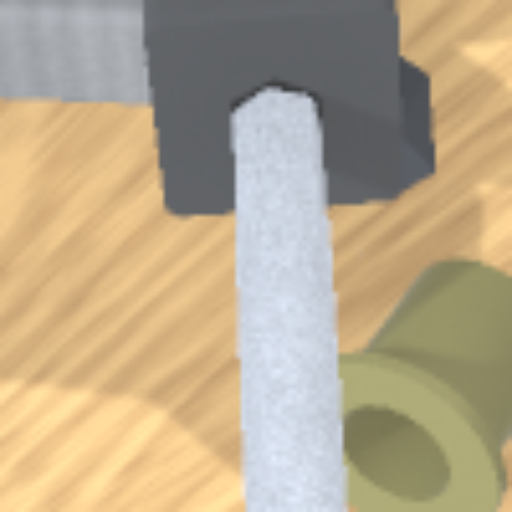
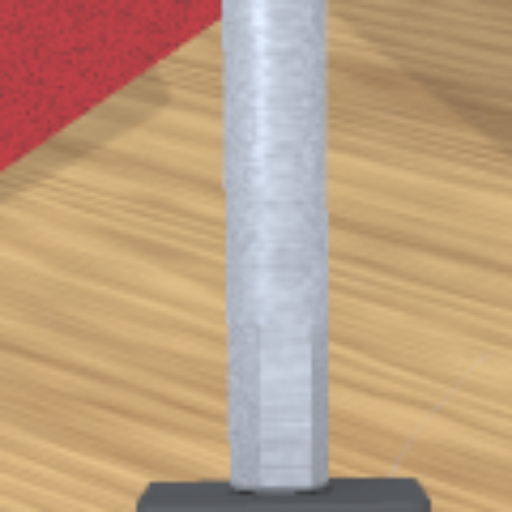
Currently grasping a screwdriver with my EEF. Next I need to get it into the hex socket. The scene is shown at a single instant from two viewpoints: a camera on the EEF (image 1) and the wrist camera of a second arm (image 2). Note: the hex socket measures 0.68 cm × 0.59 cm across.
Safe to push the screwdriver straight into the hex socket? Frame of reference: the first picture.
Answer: Not yet. Roll the screwdriver 9° clockwise, as seen from its tail end. Then guide it straight in.
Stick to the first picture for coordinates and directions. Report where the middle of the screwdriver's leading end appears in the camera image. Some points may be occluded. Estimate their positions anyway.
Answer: (277, 117)
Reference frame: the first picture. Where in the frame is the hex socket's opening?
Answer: (277, 117)
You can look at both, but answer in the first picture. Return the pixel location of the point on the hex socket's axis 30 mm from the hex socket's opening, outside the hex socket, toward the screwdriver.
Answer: (294, 477)
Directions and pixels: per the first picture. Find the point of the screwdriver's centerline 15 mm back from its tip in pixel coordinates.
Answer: (285, 289)
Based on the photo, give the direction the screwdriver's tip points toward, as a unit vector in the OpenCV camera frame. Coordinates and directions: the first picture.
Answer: [-0.02, -0.86, 0.51]
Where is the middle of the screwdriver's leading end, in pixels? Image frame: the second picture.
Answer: (279, 488)
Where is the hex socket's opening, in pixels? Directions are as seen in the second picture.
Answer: (282, 491)
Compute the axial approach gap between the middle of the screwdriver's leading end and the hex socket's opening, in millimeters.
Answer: 0.2 mm
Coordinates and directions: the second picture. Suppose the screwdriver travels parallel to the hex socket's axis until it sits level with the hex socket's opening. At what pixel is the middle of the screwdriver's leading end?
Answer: (279, 491)
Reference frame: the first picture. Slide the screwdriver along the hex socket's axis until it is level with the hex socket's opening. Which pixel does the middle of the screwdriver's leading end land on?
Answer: (277, 115)
